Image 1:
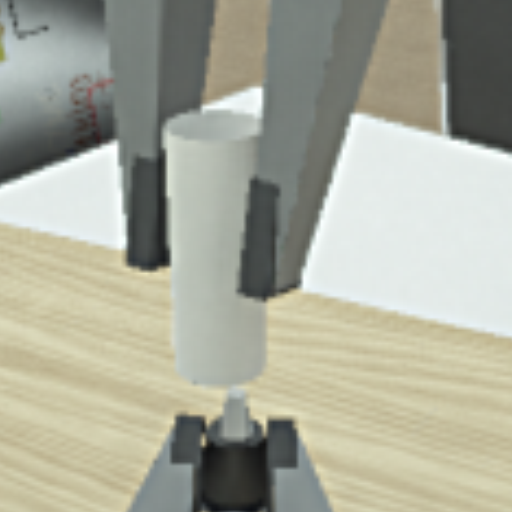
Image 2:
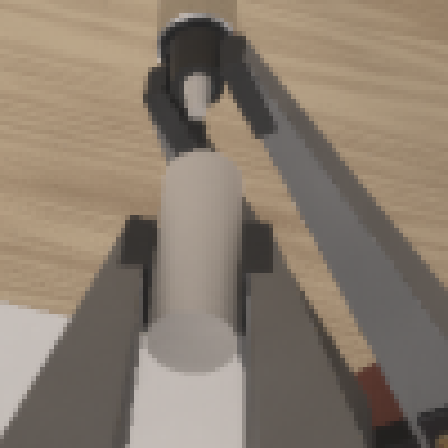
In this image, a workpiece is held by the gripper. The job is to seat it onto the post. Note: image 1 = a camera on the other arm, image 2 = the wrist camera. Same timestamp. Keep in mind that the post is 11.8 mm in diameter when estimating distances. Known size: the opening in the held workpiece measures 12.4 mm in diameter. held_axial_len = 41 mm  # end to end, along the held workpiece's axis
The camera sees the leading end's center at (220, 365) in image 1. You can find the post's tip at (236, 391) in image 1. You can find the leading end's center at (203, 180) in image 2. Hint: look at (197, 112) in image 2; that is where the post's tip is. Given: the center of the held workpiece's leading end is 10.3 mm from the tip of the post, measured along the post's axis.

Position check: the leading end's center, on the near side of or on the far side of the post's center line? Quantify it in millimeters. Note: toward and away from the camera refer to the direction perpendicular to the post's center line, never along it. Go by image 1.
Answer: Near side, 8 mm
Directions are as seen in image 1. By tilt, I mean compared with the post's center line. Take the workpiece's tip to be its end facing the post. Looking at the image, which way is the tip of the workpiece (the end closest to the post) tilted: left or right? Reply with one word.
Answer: right
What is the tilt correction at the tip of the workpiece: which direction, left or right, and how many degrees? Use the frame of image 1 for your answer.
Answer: Left, 2°
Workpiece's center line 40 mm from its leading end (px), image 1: (215, 132)
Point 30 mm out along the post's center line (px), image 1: (240, 237)
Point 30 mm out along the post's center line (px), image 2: (197, 217)
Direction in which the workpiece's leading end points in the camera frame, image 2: [0.03, -0.61, 0.79]
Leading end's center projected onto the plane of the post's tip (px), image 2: (203, 146)
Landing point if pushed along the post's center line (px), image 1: (219, 417)
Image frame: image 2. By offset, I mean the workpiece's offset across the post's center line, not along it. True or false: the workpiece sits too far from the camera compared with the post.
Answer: True
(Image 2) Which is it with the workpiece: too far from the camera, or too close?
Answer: Too far from the camera, 8 mm.
